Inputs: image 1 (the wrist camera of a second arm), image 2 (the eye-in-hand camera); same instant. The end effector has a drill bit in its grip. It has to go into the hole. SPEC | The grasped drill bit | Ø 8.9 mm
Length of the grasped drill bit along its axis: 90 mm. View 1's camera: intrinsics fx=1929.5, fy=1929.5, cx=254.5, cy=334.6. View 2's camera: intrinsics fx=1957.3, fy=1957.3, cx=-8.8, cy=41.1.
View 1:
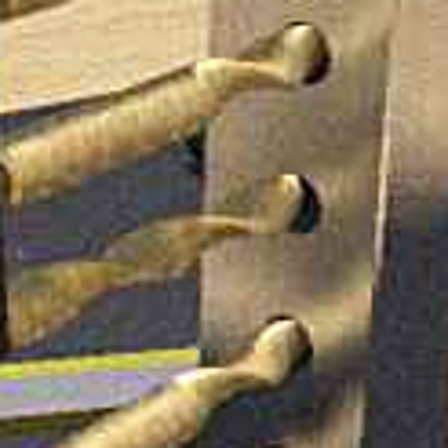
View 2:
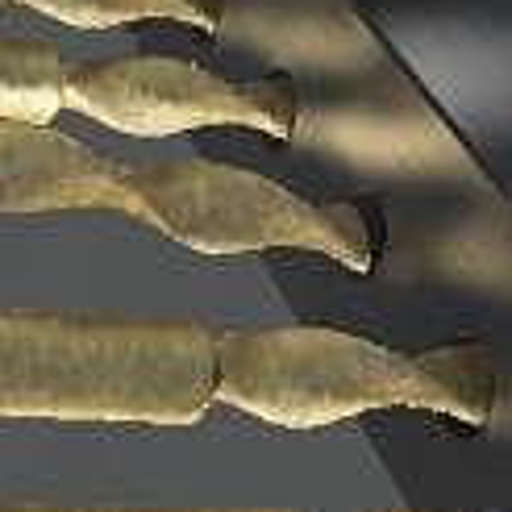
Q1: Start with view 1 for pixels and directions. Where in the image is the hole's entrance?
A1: [294, 204]
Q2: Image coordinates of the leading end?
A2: [288, 200]
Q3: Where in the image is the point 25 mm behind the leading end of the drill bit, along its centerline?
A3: [174, 247]
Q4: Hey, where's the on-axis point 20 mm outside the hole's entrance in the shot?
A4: [217, 243]
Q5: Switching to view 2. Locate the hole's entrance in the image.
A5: [361, 234]
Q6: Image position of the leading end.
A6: [353, 237]
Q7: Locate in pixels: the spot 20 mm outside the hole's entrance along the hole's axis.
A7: [184, 219]
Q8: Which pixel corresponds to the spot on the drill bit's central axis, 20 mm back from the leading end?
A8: [182, 201]
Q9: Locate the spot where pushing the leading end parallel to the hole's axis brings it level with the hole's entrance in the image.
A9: [365, 238]
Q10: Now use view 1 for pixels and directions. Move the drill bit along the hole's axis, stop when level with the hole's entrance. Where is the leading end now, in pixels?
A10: [294, 197]
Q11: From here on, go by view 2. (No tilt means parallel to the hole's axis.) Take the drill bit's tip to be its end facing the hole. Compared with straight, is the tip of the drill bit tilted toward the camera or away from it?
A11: The tip is tilted 2.8° away from the camera.
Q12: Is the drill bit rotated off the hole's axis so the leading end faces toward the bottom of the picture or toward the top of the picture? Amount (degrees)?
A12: 6.0° down
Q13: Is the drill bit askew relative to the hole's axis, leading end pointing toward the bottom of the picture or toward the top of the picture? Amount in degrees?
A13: 6.0° down
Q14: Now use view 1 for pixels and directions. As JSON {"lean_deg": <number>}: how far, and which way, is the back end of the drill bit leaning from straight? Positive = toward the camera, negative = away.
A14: {"lean_deg": -5.9}
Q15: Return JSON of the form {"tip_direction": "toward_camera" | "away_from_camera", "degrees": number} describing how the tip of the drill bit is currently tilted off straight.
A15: {"tip_direction": "toward_camera", "degrees": 5.9}
